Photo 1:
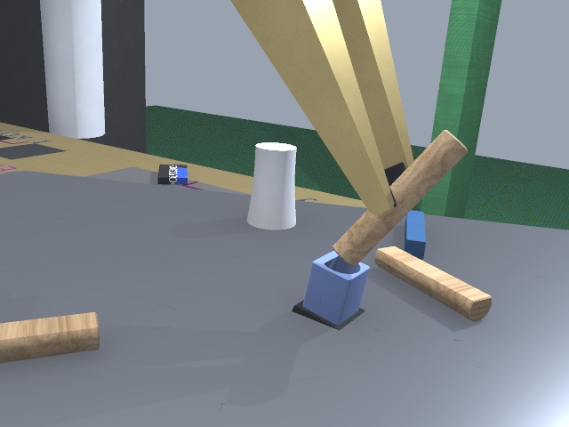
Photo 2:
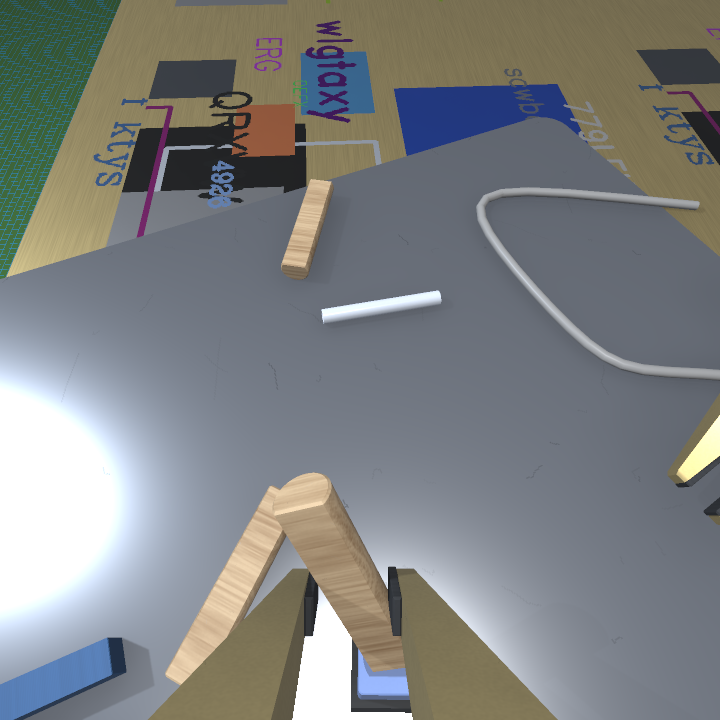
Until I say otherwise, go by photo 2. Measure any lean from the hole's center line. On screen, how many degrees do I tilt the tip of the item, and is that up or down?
22°, up
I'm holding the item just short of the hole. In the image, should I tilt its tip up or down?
Up
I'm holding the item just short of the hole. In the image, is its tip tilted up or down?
Down
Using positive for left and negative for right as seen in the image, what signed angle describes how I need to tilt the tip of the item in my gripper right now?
21°
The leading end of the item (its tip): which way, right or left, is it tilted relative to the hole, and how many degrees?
Right, 21°
